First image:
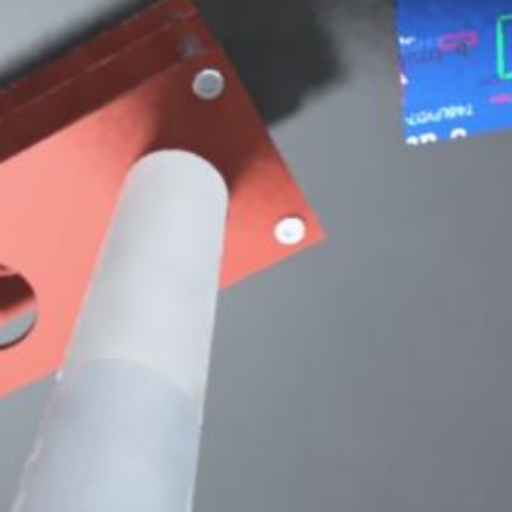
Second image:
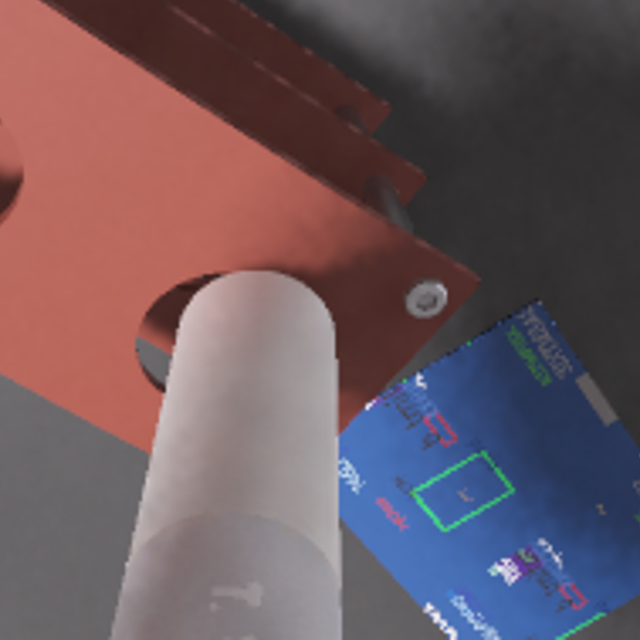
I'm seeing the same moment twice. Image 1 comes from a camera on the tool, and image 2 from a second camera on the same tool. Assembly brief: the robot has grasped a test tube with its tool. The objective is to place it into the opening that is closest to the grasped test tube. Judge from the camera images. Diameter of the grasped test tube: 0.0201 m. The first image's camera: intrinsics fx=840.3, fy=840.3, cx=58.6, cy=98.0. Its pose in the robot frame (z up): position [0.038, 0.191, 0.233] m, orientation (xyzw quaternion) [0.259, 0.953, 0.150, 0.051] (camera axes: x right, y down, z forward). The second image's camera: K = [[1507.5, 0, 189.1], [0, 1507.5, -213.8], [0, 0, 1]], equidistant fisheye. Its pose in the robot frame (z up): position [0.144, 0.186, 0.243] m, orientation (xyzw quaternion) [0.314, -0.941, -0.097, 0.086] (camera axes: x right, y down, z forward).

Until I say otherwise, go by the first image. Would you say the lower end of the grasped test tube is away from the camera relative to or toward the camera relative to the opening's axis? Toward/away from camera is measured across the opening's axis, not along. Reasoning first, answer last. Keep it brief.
The first image: tip at (175, 193), opening at (173, 211)
The second image: tip at (256, 338), opening at (219, 342)
Let g be the gap along the axis, d the offset away from the first image's camera, and s the offset to the right in the first image
s ≈ 1.2 mm
In the first image it looks -3.2 mm out along the axis: 0.45 g + 0.89 d - 0.01 s = -3.2
In the second image it looks 4.8 mm across the axis (right is positive): -0.89 d + 0.46 s = 4.8
Solving: g = 2.4 mm, d = -4.8 mm
Answer: toward
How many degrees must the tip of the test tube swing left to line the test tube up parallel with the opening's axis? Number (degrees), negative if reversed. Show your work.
Tip at (175, 193)
50 mm back along its center line: (134, 371)
If it were straight, that would be at (216, 346)
The difference has a component of 86.1 px left
At about 7.18 px/mm, that's 86.1 / 7.18 = 12.0 mm
Its tail end leans asin(12.0 / 50) = 14° that way, so its tip points right
Answer: 14
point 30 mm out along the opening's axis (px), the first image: (193, 291)
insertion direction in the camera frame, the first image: [0.02, -0.31, 0.95]
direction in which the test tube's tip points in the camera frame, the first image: [0.24, -0.40, 0.88]
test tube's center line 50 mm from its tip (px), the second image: (236, 548)
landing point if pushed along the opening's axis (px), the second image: (254, 328)
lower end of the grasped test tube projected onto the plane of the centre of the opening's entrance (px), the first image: (174, 189)
